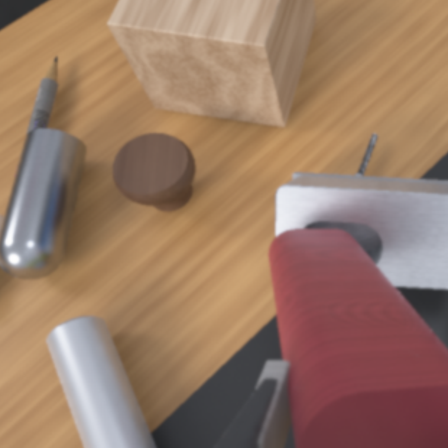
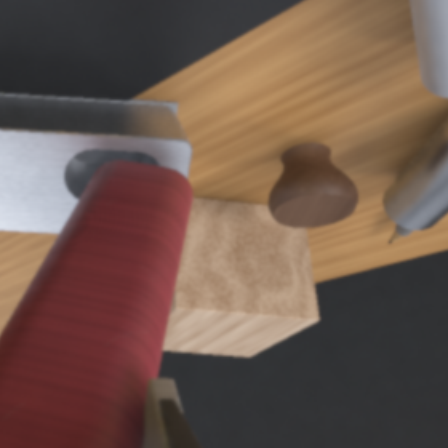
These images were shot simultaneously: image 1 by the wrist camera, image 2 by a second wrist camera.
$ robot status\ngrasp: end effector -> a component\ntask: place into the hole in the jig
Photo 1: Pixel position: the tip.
(314,254)

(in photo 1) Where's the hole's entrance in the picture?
(339,247)

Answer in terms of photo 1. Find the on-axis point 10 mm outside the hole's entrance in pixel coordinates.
(337,252)

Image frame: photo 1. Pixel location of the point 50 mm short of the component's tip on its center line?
(331,289)

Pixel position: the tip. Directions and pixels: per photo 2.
(141,191)

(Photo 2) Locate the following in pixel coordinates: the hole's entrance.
(113,177)

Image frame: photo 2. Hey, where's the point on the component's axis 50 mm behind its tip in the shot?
(115,258)

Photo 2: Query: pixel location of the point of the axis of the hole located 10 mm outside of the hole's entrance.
(115,188)

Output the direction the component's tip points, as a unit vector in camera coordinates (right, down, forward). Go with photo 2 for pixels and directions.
[0.26, -0.44, 0.86]

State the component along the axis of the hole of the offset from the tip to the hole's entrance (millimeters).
12.3 mm

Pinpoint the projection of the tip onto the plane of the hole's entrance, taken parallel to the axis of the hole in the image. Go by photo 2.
(138,177)

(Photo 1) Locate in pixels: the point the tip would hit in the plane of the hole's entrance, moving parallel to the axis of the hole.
(318,247)

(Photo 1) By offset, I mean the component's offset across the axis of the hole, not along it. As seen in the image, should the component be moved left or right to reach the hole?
Right

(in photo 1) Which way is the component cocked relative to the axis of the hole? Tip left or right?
Left

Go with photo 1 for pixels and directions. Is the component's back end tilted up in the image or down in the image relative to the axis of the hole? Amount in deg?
Down, 0.5°
